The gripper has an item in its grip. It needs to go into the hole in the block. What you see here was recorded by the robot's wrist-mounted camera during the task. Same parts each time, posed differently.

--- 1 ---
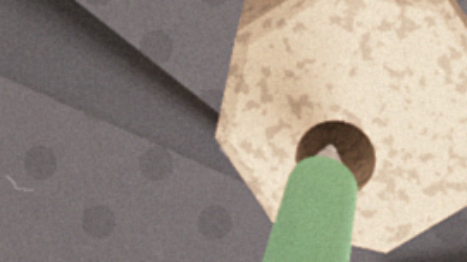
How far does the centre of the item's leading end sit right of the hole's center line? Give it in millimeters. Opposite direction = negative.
-1

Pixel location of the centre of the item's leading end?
[330, 148]

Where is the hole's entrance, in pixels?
[335, 158]

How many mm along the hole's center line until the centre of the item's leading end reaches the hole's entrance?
0 mm

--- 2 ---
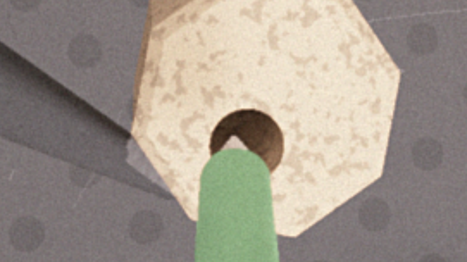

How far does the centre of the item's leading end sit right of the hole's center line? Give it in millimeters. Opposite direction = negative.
-2

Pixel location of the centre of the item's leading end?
[234, 138]

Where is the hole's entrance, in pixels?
[246, 146]

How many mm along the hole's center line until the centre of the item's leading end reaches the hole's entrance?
9 mm
